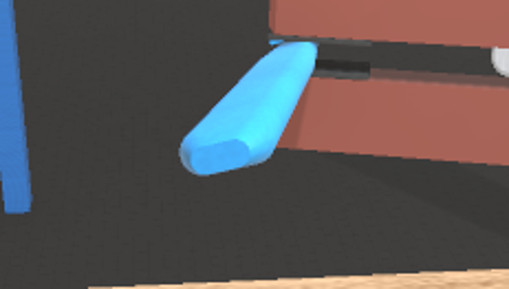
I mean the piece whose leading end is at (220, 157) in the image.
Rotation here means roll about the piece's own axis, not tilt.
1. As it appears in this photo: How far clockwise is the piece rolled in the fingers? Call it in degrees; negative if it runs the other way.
-18
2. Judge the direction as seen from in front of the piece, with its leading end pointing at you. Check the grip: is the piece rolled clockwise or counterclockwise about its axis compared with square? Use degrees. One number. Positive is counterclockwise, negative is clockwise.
18
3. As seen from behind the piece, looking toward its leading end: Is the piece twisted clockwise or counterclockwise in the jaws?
clockwise
